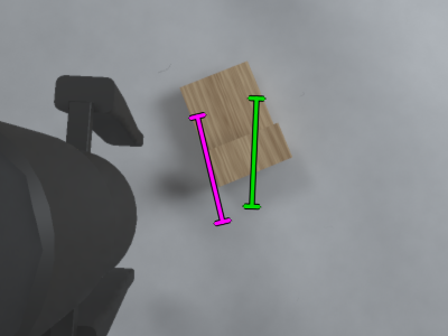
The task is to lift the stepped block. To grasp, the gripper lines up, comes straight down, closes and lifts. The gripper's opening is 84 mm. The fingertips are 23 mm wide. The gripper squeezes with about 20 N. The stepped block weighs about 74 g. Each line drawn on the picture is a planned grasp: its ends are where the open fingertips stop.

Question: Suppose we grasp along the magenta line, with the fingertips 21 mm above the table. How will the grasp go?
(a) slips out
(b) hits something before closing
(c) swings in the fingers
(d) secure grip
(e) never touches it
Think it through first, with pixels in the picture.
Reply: Open fingertips: [197, 116] and [222, 221]
Way in: clear.
The fingers overlap it by 19 mm from their tips.
Width at the pads: 28 mm
Once gripped, the pads press on it head-on.
Weight: about 74 g
Center of mass: [237, 133], 32 mm horizontally from the middle of where it's gripped
The pads can hold that.
Answer: d
